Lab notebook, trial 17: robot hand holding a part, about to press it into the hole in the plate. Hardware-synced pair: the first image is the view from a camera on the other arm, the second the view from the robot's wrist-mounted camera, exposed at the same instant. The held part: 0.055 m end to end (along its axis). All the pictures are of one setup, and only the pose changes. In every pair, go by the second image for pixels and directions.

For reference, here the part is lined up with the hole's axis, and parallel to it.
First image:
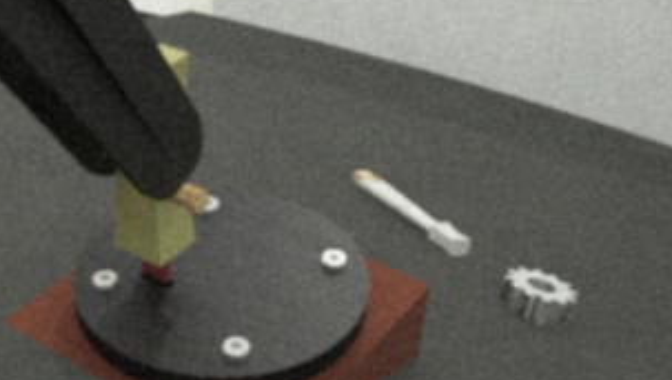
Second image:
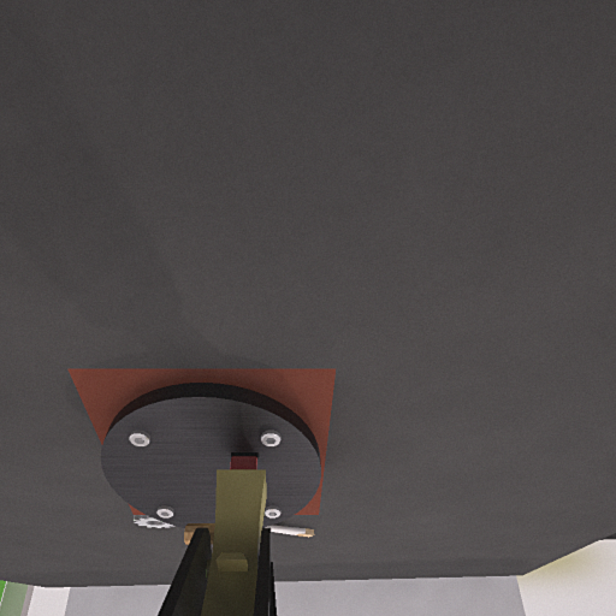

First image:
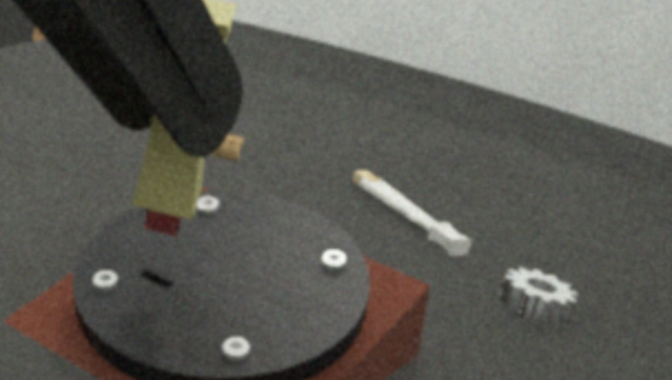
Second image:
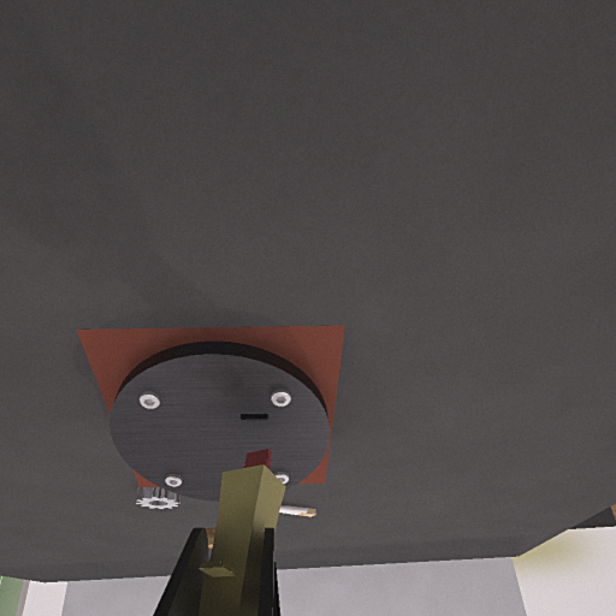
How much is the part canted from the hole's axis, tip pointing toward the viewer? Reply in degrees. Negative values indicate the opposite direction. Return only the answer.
8
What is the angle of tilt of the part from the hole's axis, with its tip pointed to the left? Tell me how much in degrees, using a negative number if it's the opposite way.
-8
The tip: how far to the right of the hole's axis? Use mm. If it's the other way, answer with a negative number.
1.7
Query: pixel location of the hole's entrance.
x=254, y=417

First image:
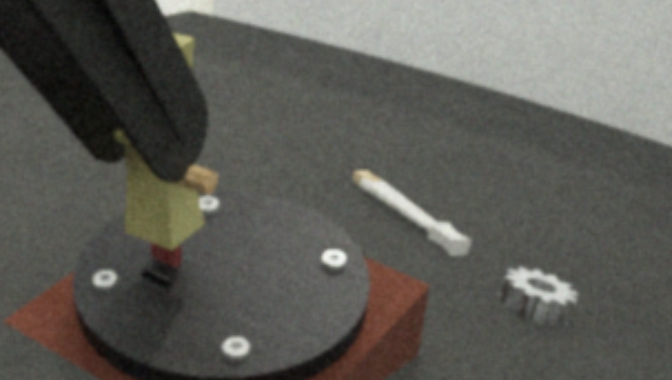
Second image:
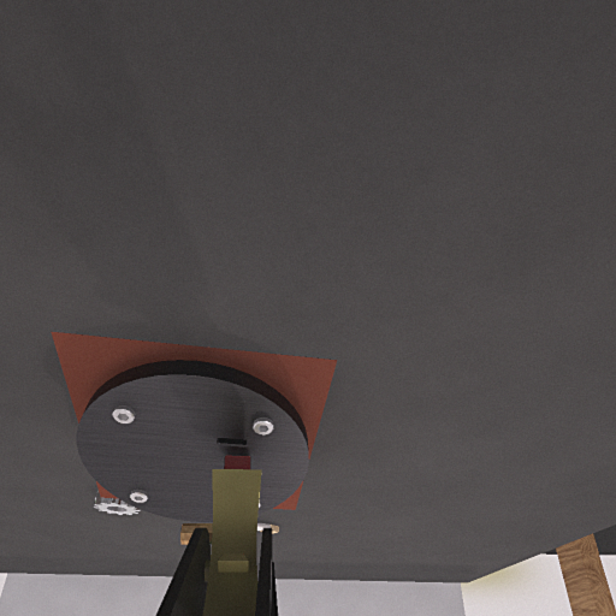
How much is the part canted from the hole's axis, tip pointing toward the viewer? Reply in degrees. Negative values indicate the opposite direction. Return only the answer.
1
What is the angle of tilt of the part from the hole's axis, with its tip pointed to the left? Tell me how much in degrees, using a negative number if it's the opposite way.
2
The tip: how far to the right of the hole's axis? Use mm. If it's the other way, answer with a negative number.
1.9
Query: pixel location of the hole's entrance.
x=232, y=442
